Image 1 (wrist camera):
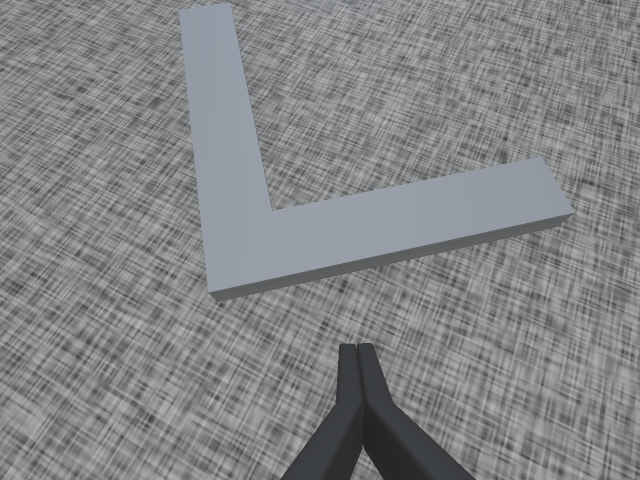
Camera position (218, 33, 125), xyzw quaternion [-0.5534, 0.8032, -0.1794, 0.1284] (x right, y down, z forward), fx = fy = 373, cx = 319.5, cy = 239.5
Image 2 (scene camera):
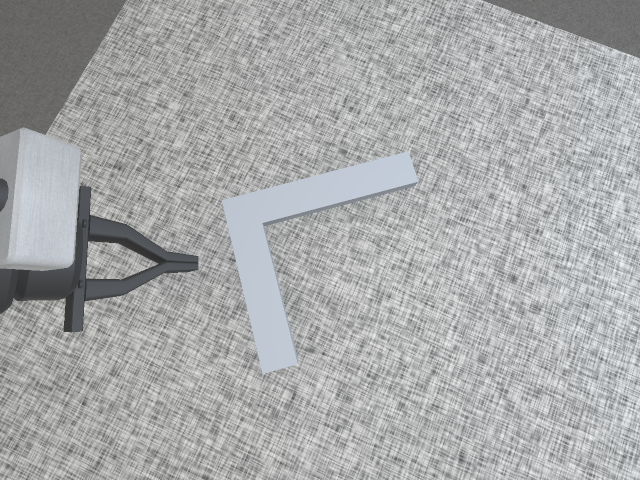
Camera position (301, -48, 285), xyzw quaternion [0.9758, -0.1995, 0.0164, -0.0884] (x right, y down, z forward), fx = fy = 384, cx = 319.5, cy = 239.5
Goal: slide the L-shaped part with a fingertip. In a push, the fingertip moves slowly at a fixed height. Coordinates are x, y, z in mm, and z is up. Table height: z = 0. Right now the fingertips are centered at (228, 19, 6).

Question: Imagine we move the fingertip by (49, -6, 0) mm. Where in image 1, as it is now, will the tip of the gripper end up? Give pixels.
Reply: (317, 224)

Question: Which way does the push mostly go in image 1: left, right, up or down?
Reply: up

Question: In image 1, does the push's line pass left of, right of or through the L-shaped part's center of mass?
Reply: Through it

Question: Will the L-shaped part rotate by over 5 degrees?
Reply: No

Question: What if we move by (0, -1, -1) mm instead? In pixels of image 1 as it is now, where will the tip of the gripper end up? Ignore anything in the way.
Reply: (358, 365)

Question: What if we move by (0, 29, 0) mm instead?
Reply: (264, 402)
